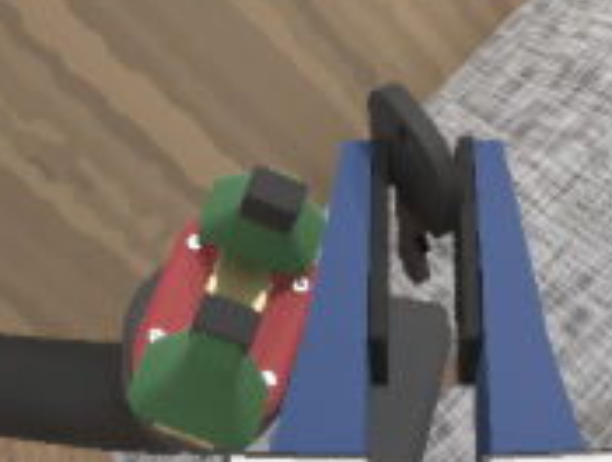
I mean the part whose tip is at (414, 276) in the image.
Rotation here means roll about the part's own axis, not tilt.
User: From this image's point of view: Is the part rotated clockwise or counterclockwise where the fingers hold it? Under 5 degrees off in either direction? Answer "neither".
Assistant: counterclockwise

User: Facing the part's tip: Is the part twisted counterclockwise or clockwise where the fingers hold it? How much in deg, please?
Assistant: clockwise, 31 degrees
